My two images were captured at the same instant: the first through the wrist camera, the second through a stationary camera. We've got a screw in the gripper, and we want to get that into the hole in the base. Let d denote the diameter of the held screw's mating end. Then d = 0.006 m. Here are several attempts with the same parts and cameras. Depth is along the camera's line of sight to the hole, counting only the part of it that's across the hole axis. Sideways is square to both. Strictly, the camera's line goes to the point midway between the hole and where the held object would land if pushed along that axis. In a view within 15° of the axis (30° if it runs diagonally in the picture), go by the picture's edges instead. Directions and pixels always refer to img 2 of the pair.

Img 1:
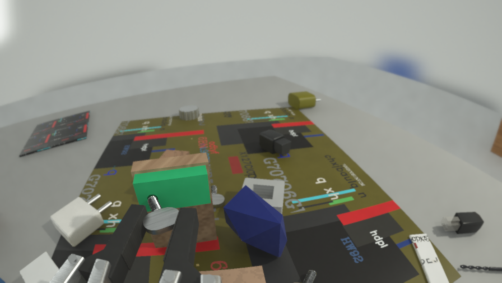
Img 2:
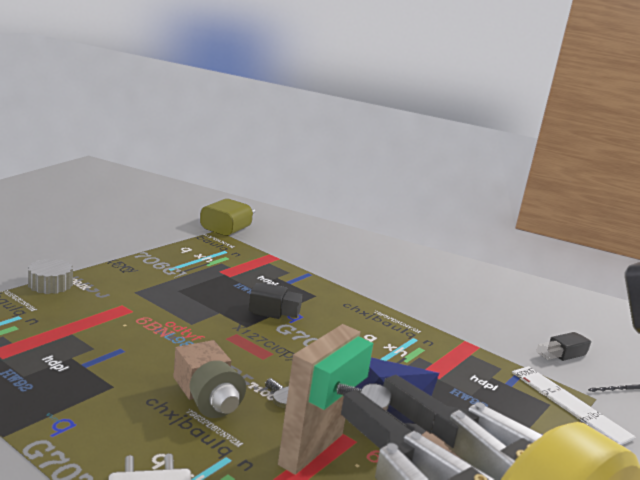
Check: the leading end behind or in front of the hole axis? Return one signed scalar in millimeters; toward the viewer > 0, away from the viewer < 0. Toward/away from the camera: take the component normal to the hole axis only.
0.1
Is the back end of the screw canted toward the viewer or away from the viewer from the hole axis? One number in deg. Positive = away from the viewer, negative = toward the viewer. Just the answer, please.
15

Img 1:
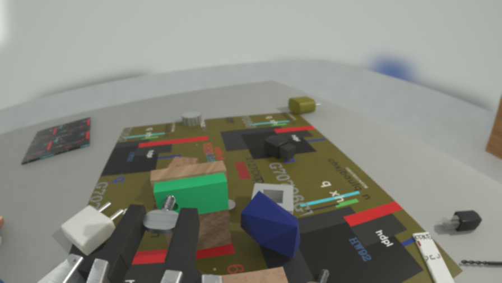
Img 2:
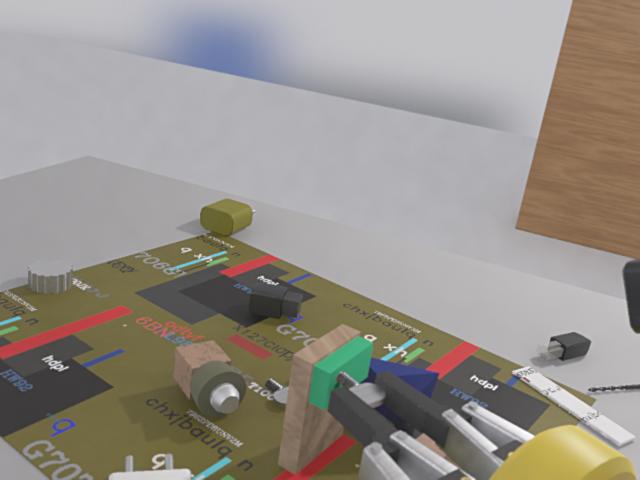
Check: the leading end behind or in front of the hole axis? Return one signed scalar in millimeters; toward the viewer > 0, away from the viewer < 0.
3.8
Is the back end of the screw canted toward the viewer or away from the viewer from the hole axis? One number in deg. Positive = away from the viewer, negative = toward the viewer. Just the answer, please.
-14

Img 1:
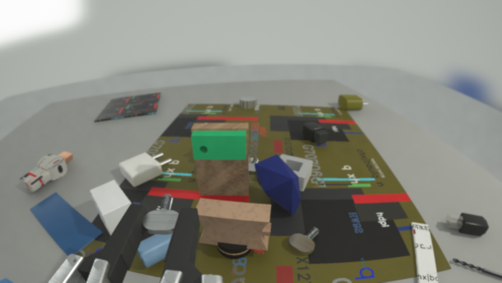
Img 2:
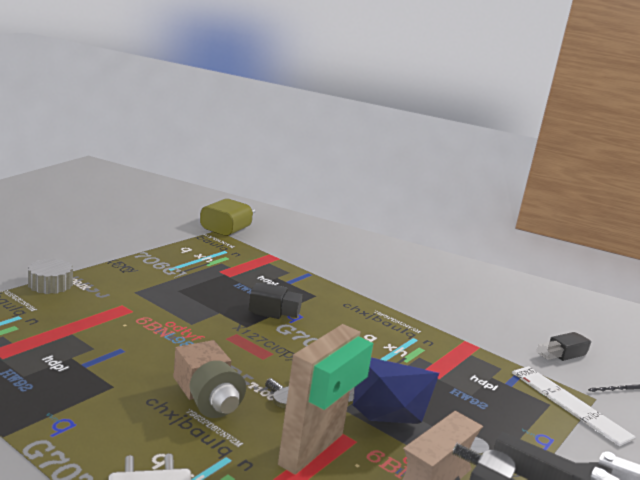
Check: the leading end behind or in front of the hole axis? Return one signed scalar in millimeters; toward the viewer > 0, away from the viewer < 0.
10.6
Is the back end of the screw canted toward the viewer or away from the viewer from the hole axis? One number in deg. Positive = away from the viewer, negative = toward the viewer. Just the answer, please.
6

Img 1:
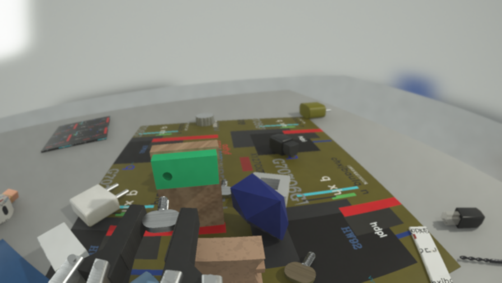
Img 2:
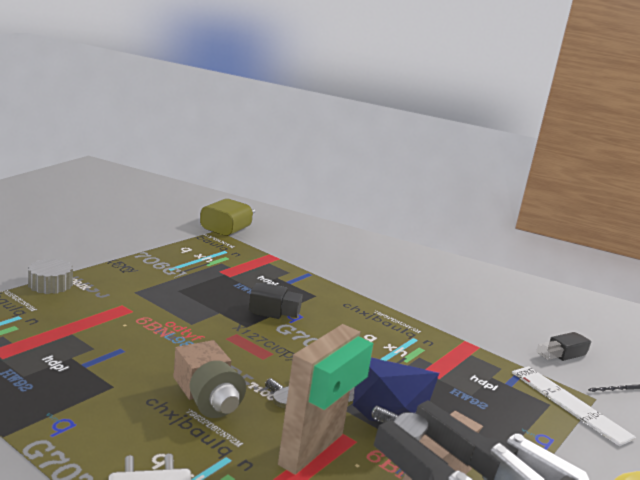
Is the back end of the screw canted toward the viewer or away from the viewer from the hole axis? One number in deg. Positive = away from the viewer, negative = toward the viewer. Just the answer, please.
1
